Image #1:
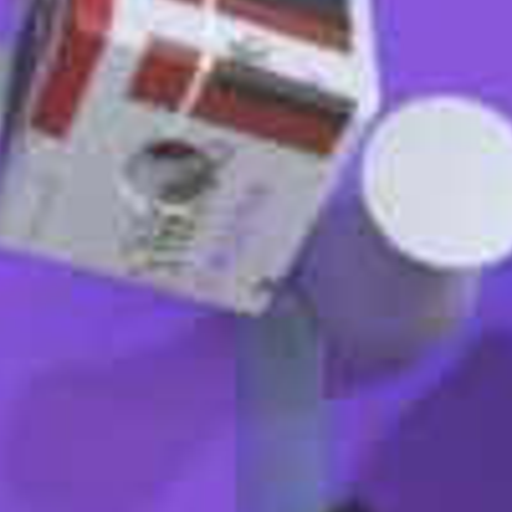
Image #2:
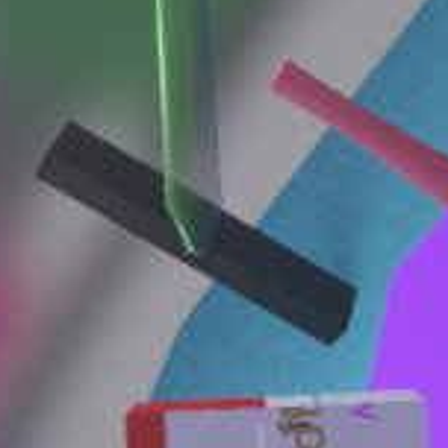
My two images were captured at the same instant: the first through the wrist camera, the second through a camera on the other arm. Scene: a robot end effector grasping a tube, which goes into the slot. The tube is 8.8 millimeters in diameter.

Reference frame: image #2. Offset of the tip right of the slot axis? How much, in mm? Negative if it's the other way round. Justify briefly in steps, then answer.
Tip at [197, 253], slot at [264, 408]
Gap along the axis ≈ 25.8 mm
Pushed straight in, it lands at [204, 417]
Its miss has a component of 59.7 px left
Scale that way ≈ 6.79 px/mm
Offset = 59.7 / 6.79 = 8.8 mm
So: -8.8
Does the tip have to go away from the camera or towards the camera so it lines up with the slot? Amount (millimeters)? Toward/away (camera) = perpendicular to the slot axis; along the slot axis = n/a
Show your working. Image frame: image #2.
Image #2: tip at [197, 253], slot at [264, 408]
Image #1: tip at [280, 299], slot at [168, 178]
Let g be the gap along the axis, d the offset away from image #2's camera, and s the offset to the right in image #2
s ≈ -8.8 mm
In image #2 it looks 24.8 mm out along the axis: 1.0 g - 0.08 d = 24.8
In image #1 it looks 12.8 mm across the axis (right is positive): 0.93 d - 0.36 s = 12.8
Solving: g = 25.6 mm, d = 10.4 mm
So: Towards, 10.4 mm
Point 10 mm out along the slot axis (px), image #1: [166, 231]
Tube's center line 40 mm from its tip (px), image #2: [183, 23]
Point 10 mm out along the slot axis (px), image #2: [260, 339]
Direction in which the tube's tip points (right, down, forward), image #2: [0.08, 0.99, -0.15]
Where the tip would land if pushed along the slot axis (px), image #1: [275, 153]
